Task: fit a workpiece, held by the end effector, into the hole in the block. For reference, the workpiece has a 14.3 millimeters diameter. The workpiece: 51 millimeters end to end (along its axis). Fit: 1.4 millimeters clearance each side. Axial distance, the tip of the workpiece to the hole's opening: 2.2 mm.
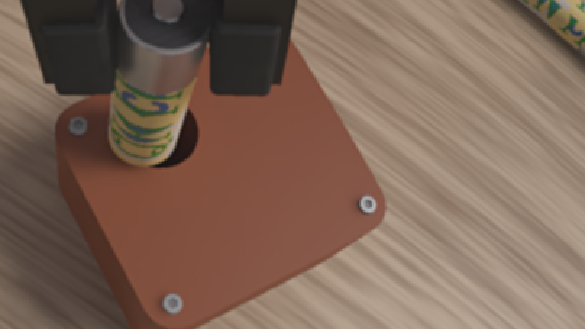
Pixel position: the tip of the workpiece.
(142, 135)

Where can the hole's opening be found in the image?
(159, 131)

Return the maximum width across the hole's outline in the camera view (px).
80

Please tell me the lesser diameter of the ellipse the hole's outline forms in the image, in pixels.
72

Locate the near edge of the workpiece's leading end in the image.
(134, 165)

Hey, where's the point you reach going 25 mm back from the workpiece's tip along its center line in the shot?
(152, 83)

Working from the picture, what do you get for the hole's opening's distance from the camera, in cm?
15.8 cm

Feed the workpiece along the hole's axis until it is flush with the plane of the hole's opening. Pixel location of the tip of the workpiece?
(141, 138)

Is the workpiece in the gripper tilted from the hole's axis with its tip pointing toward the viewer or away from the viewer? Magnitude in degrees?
0 degrees

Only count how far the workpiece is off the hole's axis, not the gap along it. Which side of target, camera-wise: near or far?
Near.

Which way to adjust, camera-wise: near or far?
Far.
